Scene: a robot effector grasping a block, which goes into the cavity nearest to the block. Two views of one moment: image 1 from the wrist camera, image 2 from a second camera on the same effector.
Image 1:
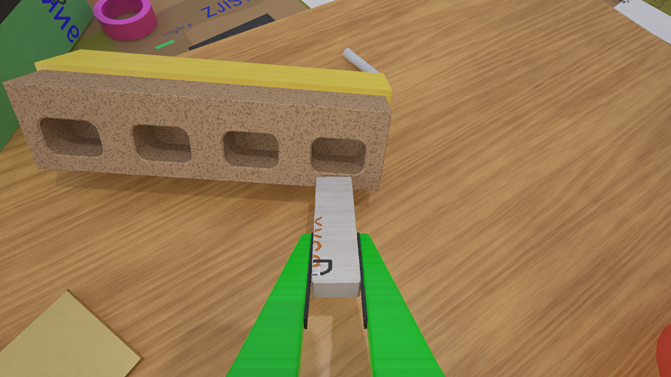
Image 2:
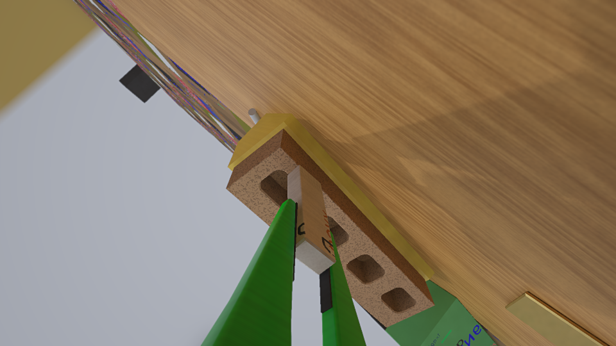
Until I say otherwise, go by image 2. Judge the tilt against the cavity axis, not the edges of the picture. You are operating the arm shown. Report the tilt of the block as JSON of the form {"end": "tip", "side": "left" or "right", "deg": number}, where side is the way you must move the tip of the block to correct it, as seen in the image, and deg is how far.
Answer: {"end": "tip", "side": "right", "deg": 3}
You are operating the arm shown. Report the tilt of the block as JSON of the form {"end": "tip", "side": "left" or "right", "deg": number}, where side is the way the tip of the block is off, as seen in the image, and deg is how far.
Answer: {"end": "tip", "side": "left", "deg": 3}
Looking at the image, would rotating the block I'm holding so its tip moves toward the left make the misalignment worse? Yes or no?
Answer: Yes
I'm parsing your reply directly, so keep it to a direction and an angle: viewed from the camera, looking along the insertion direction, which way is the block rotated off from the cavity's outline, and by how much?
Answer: counterclockwise 4°
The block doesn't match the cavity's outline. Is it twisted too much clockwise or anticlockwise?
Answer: anticlockwise
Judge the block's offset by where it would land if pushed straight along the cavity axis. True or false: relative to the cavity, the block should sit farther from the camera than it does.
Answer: True
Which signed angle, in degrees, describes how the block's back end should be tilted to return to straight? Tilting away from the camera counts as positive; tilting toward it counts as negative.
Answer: +5°
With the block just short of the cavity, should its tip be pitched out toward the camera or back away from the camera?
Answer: Out toward the camera
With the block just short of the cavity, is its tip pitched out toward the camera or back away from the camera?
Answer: Back away from the camera
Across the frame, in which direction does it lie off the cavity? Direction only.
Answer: right
